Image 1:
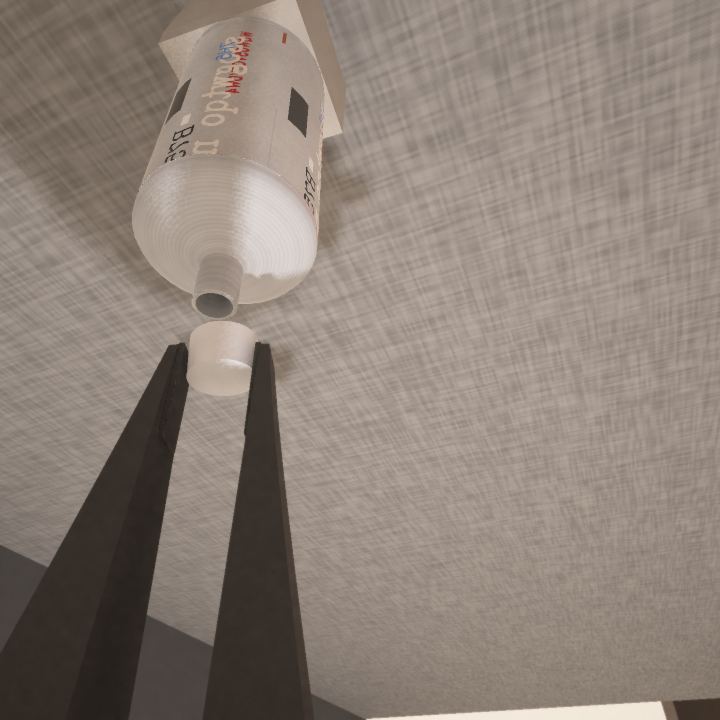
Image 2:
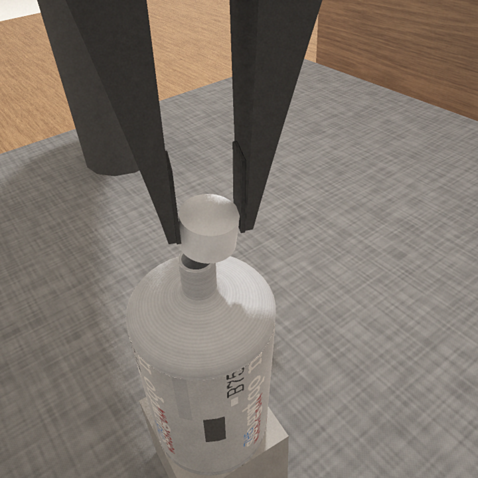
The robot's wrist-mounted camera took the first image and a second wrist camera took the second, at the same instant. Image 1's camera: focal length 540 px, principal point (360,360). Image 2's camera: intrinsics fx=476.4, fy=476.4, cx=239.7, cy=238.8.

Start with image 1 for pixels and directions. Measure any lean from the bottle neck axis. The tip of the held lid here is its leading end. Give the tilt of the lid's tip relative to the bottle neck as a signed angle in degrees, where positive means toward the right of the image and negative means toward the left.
-5°

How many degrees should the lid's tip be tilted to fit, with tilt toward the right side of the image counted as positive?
5°

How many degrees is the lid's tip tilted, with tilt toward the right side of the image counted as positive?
-5°

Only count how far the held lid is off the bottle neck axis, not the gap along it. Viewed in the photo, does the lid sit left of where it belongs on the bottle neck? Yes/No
No

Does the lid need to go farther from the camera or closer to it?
Closer to the camera, by 2 mm.
